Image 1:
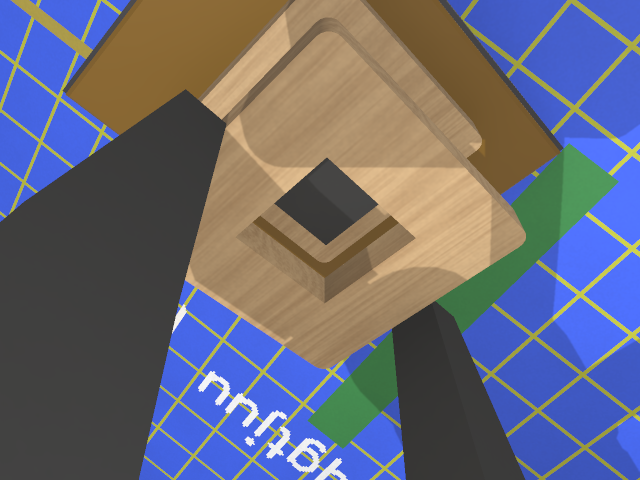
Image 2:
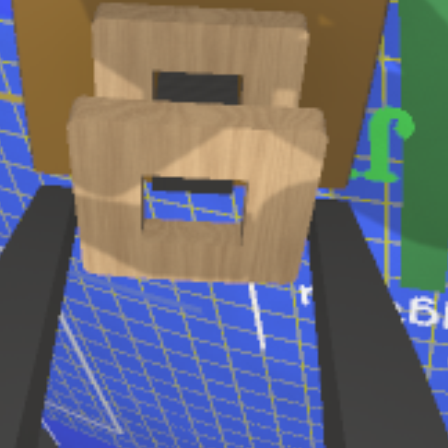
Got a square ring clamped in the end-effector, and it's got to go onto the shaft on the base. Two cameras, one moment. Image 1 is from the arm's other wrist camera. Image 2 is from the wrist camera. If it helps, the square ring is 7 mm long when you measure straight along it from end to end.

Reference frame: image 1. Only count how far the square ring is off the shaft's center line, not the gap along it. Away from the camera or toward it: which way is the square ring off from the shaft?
away
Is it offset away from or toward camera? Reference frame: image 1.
Away
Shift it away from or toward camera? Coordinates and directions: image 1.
Toward
